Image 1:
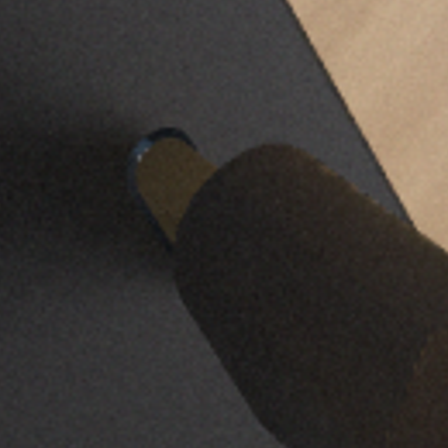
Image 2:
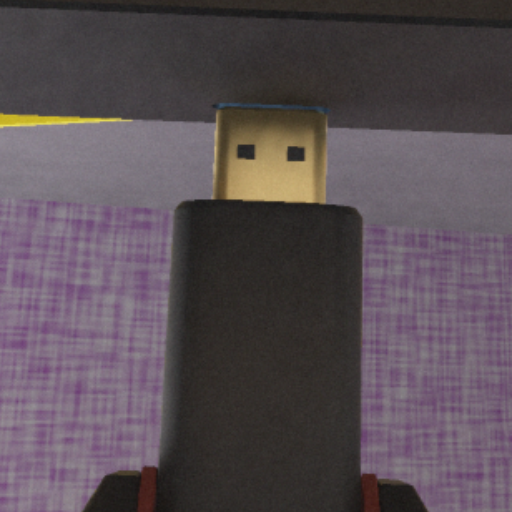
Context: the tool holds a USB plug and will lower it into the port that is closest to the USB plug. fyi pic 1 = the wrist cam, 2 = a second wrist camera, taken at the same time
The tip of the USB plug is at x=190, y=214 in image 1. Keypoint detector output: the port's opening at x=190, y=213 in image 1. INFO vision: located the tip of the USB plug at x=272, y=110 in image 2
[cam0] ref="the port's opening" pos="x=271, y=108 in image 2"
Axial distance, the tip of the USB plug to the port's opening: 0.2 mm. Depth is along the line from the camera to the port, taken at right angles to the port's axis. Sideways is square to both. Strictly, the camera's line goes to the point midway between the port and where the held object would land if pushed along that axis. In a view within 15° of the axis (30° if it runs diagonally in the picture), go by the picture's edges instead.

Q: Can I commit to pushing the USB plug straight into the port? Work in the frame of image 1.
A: Yes. It's lined up and straight, so push it straight in.
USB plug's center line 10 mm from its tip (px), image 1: x=323, y=320
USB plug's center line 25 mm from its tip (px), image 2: x=259, y=478
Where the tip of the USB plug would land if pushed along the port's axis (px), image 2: x=272, y=108
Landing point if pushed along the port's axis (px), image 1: x=188, y=213
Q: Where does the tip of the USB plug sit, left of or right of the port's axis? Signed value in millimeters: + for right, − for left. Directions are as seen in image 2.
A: 0.1
